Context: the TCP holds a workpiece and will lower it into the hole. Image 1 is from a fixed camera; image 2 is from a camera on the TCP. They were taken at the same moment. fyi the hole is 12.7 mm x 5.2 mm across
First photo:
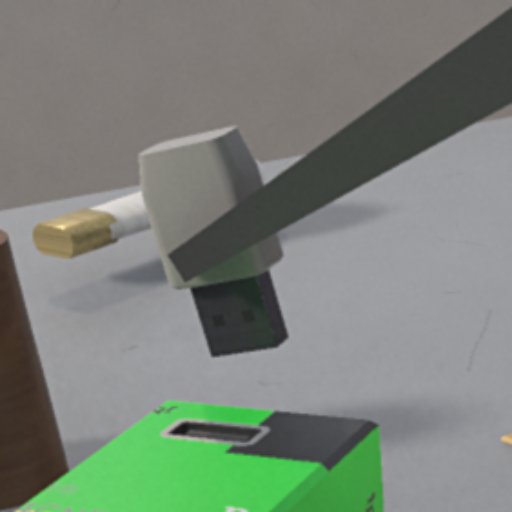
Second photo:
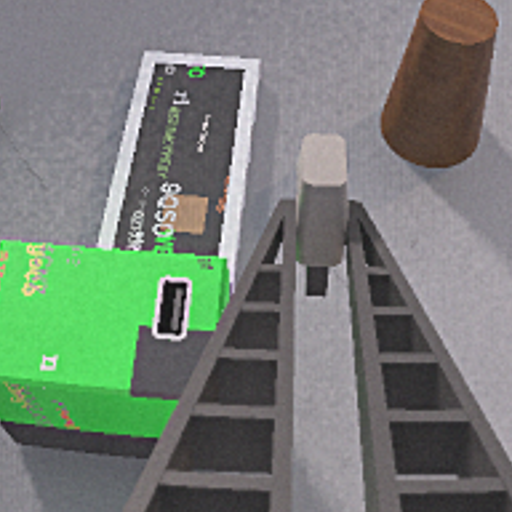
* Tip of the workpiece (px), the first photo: (250, 348)
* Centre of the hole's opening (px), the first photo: (214, 432)
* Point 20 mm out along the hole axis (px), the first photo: (201, 293)
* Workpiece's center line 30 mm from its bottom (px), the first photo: (192, 158)
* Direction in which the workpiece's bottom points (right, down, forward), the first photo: [0.27, 0.90, 0.34]
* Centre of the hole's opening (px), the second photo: (172, 307)
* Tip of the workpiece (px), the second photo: (315, 275)
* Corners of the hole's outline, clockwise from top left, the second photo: (163, 280), (188, 282), (181, 335), (156, 333)
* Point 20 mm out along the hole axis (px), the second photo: (164, 260)
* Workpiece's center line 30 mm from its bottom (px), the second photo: (323, 169)
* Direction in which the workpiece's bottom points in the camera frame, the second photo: [-0.01, 0.77, 0.64]
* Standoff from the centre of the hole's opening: 1.4 mm
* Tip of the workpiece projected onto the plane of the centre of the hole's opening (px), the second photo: (315, 278)
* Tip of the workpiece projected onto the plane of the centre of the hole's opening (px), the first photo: (251, 356)
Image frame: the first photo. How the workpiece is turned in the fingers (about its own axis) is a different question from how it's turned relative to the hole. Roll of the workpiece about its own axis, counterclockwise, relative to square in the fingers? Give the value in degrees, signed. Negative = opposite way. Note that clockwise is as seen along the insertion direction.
0
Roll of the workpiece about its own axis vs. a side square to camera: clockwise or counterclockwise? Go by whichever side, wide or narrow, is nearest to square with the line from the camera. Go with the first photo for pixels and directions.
Clockwise
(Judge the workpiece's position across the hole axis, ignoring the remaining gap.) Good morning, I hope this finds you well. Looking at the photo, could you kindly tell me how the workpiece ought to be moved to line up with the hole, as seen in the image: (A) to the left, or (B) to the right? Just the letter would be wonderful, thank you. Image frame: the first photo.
A
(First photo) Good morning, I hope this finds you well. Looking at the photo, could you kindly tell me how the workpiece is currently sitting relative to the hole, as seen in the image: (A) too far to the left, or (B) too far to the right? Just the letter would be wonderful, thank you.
B
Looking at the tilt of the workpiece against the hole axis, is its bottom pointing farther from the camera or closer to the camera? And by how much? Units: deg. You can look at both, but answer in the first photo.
Closer, 5°
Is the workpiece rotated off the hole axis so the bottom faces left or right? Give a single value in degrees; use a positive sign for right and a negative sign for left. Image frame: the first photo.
11
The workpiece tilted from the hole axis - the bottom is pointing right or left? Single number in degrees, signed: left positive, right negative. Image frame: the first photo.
-11
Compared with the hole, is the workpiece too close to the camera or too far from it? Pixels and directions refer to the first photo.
Too far
